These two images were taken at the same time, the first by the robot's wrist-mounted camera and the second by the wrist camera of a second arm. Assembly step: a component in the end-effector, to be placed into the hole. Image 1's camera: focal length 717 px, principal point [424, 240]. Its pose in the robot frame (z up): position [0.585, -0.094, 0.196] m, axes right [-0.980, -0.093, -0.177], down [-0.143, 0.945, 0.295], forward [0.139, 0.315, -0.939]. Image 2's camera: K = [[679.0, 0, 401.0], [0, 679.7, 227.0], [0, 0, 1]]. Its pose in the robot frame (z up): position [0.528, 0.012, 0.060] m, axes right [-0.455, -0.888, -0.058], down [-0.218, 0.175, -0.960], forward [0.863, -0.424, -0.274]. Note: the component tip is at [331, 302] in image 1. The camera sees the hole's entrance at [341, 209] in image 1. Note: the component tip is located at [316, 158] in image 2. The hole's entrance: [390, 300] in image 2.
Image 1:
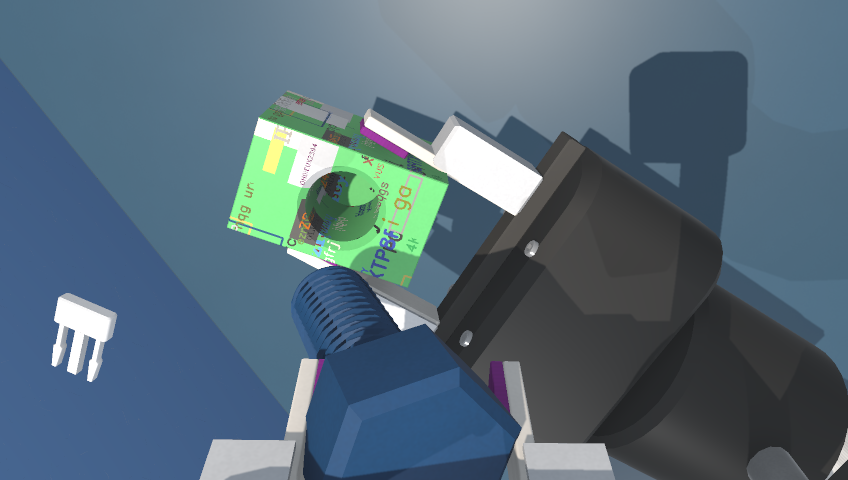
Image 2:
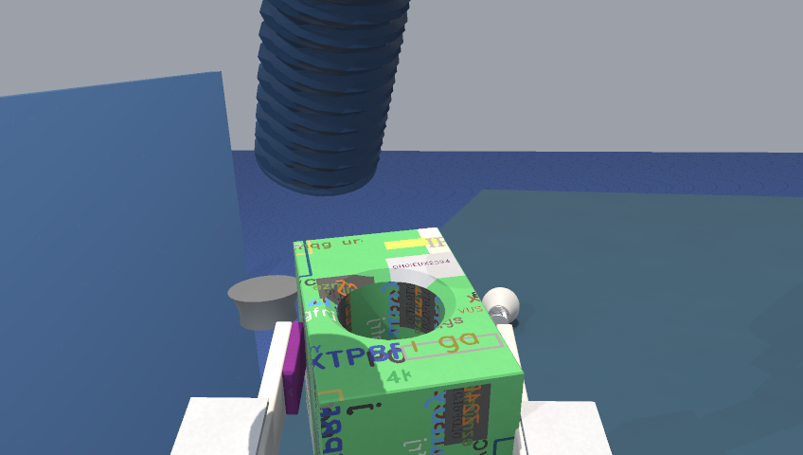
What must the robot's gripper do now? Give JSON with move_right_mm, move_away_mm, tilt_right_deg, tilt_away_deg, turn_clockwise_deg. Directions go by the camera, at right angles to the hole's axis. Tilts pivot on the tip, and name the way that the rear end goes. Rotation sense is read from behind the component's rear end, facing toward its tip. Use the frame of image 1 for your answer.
{"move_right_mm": -3.9, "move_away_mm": -12.8, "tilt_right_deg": -18, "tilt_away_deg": 6, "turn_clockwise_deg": 0}
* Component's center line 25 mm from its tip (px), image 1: [357, 349]
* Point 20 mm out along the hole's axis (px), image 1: [333, 234]
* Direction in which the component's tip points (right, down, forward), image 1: [-0.34, -0.32, 0.88]
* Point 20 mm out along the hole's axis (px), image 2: [389, 204]
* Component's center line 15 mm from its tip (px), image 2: [327, 76]
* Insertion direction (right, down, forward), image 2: [0.00, 0.89, 0.45]
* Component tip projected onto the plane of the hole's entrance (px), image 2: [327, 323]
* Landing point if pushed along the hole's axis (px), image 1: [343, 254]
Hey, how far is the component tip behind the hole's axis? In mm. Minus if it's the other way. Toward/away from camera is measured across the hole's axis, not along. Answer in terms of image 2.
-6.4
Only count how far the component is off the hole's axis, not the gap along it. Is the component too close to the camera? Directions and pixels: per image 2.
Yes.
